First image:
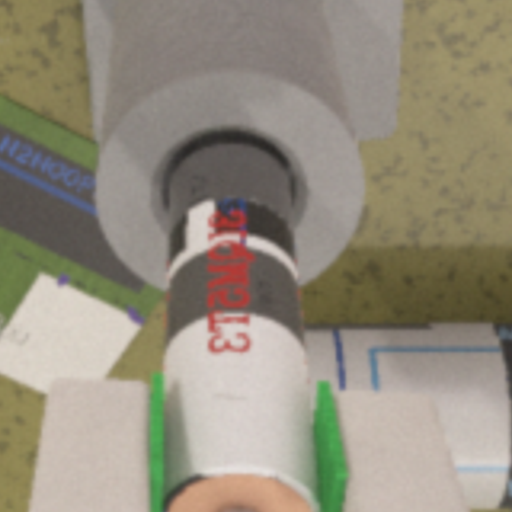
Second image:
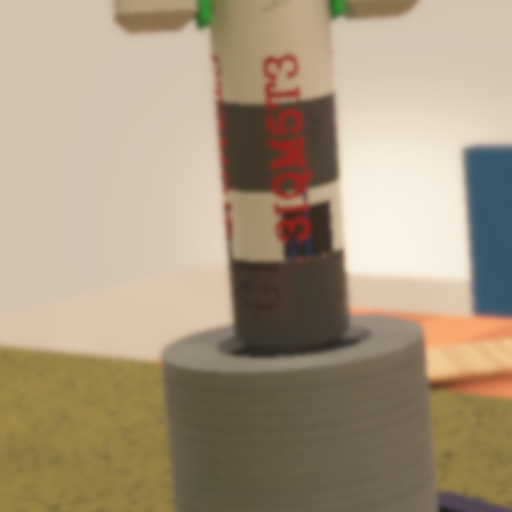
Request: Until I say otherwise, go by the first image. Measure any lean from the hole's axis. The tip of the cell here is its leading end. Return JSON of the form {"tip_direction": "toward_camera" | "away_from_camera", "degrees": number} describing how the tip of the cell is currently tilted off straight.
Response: {"tip_direction": "toward_camera", "degrees": 6}

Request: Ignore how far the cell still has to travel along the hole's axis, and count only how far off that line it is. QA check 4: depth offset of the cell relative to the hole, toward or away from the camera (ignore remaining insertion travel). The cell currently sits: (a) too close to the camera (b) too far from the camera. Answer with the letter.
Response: a

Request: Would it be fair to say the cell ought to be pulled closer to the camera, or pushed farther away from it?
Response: pushed
